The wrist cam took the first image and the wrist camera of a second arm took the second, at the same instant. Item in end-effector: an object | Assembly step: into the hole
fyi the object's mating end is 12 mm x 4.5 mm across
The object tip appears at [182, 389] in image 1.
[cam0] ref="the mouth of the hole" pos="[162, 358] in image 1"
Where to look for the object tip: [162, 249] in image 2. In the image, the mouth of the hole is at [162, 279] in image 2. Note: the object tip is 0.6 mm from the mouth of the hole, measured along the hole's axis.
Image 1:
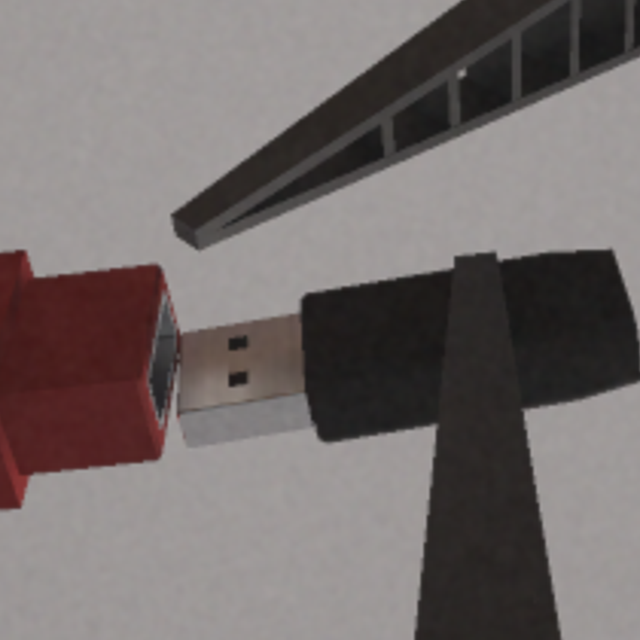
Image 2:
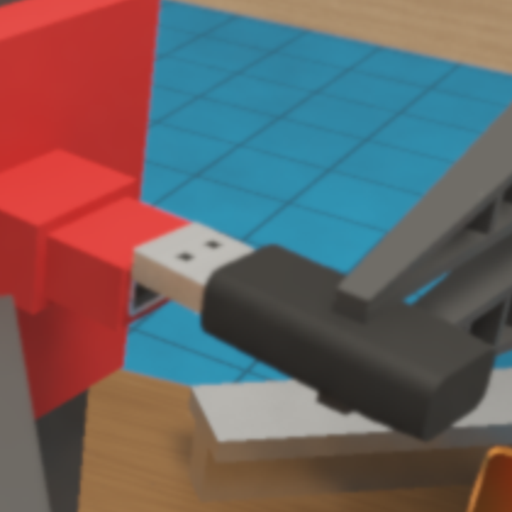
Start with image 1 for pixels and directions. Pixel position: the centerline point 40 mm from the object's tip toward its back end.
[604, 317]
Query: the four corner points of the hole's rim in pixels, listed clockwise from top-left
[164, 296], [175, 336], [160, 423], [148, 382]
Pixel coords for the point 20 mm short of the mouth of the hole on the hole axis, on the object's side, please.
[379, 333]
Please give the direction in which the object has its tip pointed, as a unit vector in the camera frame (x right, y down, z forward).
[-0.99, 0.17, 0.00]
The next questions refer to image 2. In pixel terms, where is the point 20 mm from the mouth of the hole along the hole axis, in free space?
[295, 337]
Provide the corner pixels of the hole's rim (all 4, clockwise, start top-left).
[135, 279], [192, 248], [188, 279], [131, 311]
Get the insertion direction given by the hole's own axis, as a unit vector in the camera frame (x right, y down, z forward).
[-0.71, -0.36, 0.61]
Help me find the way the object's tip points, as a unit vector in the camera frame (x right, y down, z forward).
[-0.65, -0.39, 0.65]
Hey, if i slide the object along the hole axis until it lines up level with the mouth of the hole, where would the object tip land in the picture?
[159, 248]
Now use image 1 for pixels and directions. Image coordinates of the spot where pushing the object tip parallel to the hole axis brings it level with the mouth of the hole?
[176, 390]
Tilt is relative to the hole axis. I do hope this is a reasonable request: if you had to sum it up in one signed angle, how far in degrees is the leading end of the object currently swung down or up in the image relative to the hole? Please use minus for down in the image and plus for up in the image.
-3°
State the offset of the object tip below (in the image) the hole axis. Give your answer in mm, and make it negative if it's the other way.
+3
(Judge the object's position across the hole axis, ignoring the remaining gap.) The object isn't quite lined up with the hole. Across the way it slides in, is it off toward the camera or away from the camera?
away
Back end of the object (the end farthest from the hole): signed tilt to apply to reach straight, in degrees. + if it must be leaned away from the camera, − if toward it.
-3°
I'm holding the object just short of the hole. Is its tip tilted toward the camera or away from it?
Toward the camera.
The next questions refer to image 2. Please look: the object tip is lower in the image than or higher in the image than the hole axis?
Higher
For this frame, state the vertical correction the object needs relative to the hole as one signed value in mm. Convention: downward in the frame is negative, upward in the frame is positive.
-4 mm
